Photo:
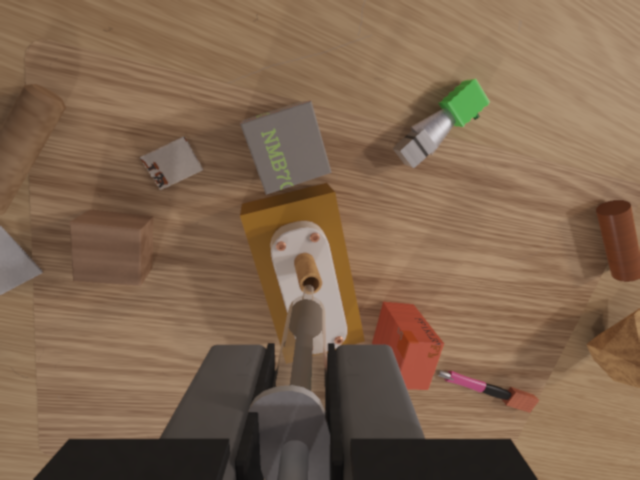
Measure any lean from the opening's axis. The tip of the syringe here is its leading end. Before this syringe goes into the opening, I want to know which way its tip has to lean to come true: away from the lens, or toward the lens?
Toward the lens

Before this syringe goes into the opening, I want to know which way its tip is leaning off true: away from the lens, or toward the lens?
Away from the lens

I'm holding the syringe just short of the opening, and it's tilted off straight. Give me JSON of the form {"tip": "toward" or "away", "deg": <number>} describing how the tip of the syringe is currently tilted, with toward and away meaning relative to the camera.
{"tip": "away", "deg": 9.3}

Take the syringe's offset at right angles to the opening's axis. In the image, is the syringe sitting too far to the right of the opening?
No

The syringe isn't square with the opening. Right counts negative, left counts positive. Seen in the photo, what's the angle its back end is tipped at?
7.2°

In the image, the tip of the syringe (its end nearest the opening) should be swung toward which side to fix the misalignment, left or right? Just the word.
left
